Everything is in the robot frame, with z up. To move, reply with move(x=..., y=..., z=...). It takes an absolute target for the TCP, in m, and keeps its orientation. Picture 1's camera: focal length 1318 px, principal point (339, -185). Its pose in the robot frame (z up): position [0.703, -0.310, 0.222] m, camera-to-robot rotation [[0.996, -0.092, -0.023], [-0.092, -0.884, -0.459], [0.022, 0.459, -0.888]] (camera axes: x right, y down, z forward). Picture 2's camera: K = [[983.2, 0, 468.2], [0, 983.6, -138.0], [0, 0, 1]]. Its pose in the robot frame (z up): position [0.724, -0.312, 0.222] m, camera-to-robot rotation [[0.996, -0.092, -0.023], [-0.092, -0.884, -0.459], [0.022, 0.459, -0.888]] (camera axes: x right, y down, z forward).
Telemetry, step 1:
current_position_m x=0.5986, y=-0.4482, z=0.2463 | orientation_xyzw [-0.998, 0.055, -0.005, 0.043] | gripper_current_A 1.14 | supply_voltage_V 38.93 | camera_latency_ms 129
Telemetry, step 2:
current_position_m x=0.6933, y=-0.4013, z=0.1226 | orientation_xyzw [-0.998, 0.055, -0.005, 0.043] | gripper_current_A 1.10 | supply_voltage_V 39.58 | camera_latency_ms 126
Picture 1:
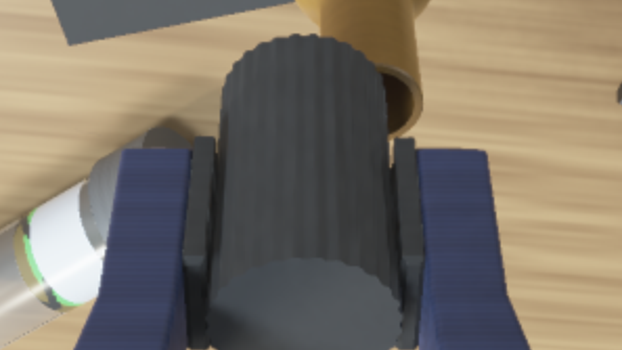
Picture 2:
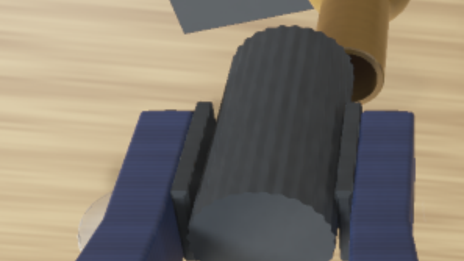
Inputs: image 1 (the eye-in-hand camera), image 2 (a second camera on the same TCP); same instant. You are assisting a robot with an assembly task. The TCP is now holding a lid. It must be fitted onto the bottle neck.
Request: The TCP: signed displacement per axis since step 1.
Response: x=0.0947, y=0.0469, z=-0.1237
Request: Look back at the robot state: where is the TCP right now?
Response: x=0.6933, y=-0.4013, z=0.1226
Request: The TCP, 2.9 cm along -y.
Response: move(x=0.6933, y=-0.4303, z=0.1226)
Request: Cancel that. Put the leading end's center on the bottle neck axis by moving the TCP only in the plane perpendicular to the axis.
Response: move(x=0.7004, y=-0.4039, z=0.1226)
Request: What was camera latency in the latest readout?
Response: 126 ms
